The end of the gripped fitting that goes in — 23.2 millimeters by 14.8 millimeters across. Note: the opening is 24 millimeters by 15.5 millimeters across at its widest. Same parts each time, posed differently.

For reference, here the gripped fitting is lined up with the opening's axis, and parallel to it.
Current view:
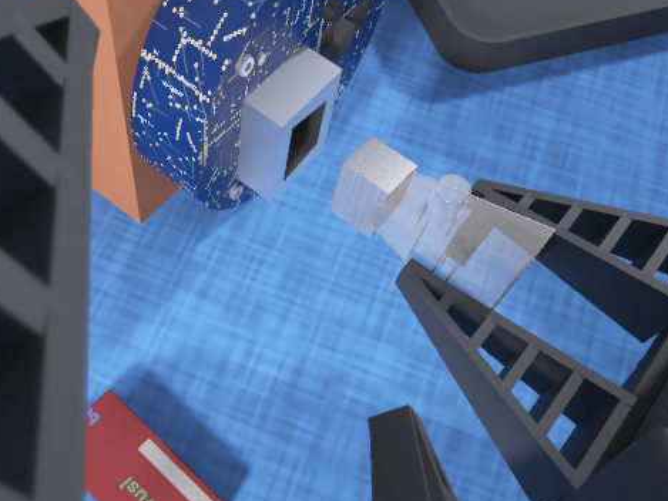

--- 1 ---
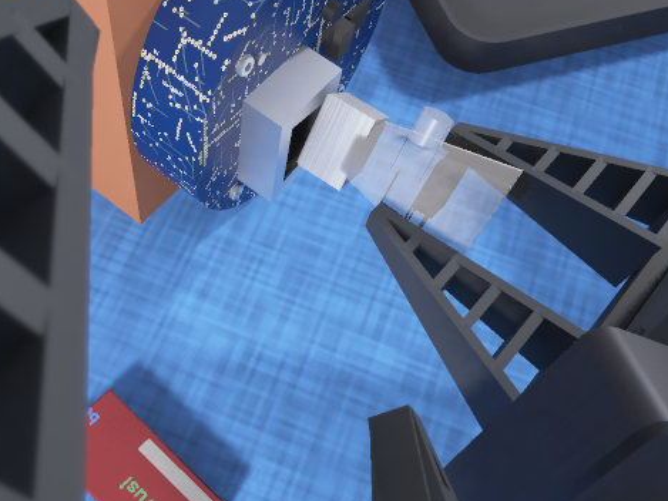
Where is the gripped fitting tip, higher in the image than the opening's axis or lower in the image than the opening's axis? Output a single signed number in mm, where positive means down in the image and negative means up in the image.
-6.6

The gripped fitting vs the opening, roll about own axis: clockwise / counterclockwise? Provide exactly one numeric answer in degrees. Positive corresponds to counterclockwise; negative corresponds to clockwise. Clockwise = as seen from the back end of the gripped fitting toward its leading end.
-30

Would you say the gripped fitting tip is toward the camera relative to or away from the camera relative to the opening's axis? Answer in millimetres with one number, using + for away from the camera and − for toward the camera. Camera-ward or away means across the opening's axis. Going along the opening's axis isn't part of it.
+0.8

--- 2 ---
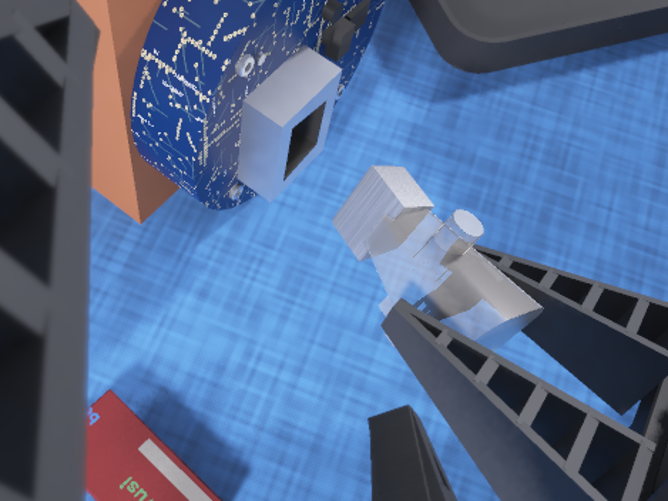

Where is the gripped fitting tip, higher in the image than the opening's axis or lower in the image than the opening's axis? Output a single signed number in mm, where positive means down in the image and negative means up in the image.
+1.7

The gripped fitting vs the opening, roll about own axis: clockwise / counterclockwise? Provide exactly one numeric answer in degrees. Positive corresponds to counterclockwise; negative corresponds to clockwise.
-24

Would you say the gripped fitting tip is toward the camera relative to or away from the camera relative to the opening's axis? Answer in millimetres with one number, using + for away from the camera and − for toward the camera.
-1.1

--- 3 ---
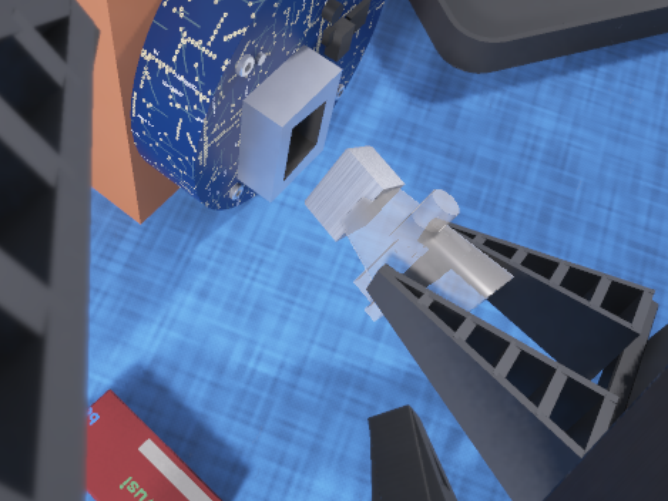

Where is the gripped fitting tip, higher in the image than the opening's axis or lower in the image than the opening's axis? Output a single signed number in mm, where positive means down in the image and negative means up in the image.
+1.9

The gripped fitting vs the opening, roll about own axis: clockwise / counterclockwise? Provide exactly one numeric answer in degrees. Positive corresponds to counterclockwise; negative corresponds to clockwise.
-26

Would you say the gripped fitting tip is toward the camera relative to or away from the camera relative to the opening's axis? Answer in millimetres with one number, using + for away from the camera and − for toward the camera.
+0.8

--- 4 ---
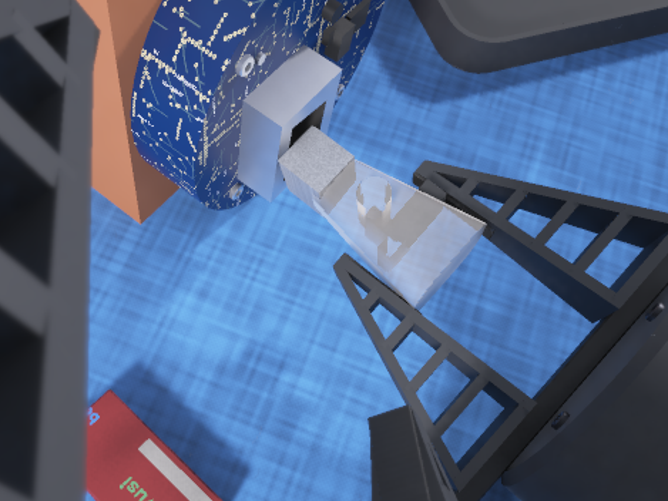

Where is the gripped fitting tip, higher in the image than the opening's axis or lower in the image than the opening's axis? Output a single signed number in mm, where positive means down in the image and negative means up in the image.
+5.0

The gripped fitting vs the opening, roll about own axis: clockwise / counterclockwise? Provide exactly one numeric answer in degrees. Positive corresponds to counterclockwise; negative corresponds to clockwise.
+20

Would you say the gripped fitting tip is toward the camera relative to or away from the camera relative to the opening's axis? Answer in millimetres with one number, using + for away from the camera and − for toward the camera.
-0.5

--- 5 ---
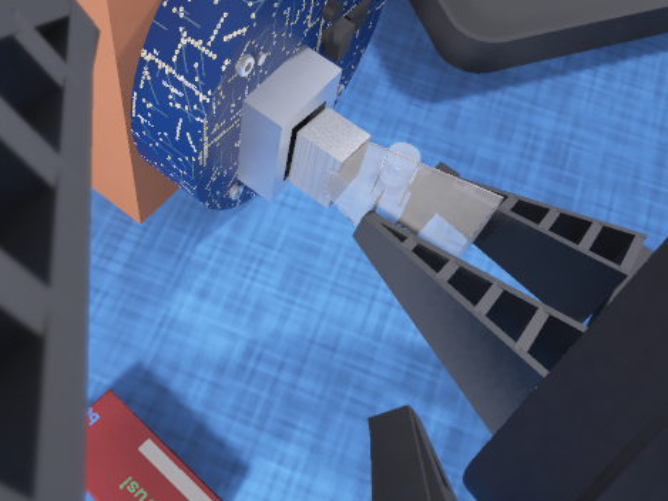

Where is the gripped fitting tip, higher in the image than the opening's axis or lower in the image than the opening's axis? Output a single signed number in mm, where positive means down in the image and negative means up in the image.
+0.1

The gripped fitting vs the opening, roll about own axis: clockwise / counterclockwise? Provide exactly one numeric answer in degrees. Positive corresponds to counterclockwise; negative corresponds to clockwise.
0

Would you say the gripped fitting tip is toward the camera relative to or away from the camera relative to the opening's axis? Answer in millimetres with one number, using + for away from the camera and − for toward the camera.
+0.1

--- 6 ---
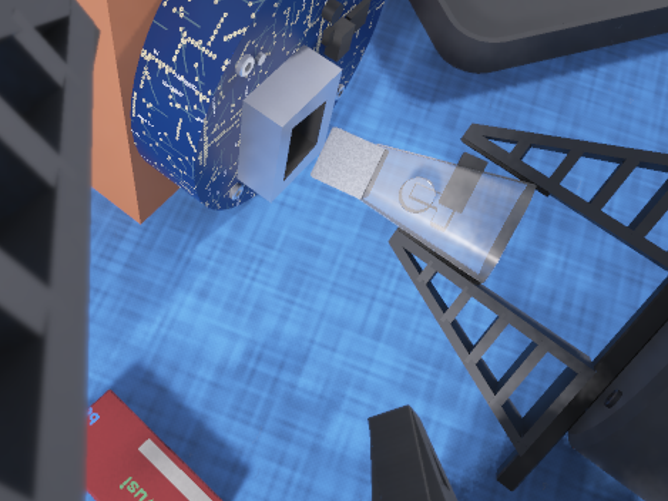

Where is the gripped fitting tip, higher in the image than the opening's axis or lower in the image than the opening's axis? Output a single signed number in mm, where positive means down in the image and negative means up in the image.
-0.7

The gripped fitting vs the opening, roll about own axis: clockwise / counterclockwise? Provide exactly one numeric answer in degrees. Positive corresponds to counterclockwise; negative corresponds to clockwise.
+40

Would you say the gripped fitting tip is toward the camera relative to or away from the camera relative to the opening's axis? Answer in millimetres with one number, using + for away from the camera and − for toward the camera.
-2.2

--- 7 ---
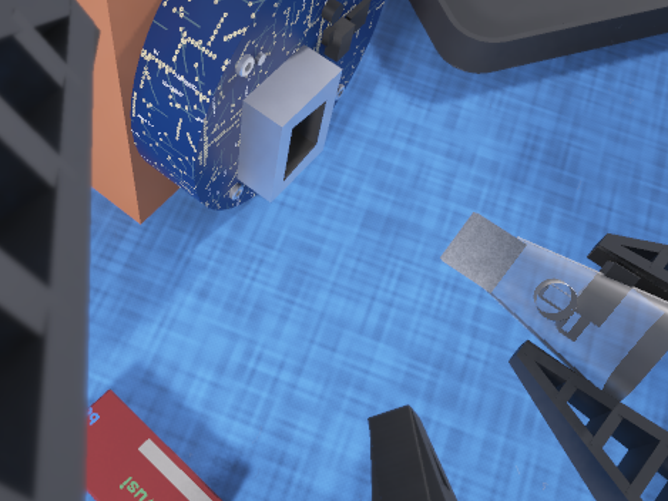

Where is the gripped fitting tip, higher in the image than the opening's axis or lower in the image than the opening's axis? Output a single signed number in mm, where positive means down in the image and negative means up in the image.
-2.3

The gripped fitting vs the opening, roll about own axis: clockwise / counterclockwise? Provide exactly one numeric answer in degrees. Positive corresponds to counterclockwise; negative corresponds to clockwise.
+38

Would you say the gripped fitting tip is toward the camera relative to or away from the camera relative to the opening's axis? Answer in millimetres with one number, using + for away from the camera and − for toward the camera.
-4.9
